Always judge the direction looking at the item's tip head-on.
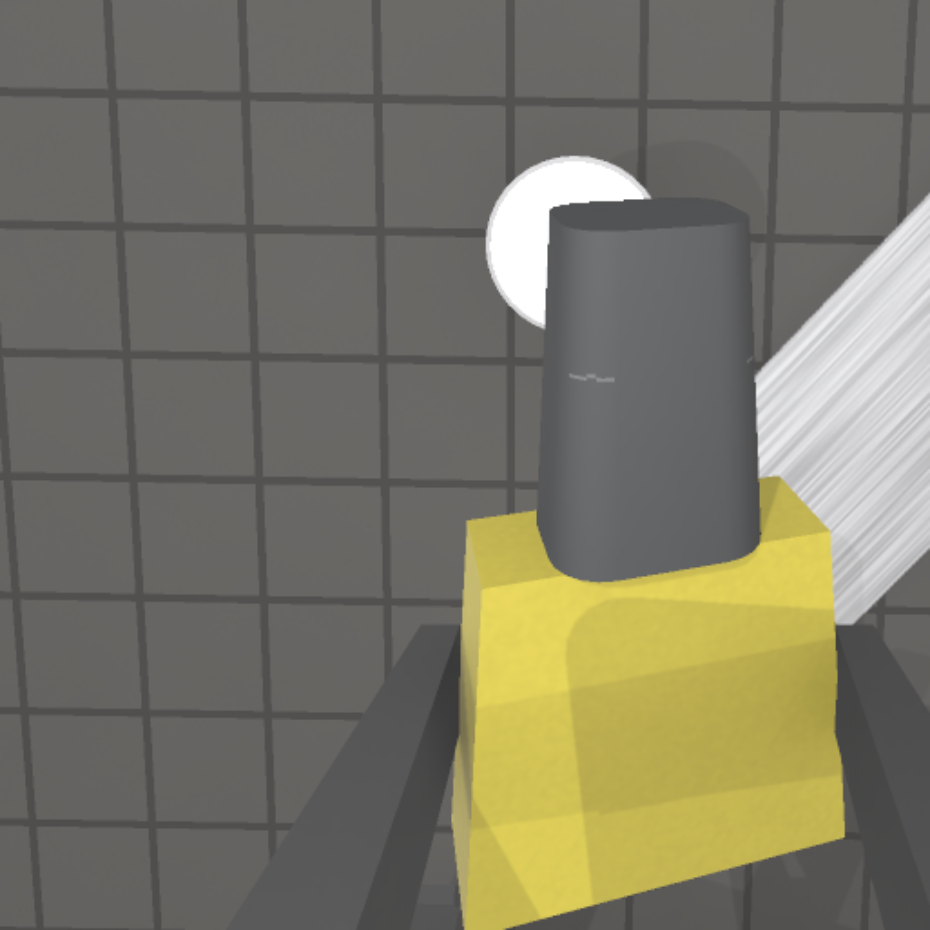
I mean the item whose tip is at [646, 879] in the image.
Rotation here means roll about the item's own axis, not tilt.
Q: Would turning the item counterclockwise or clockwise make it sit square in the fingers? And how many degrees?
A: Counterclockwise, 16.6°
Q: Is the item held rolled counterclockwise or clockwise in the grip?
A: Clockwise
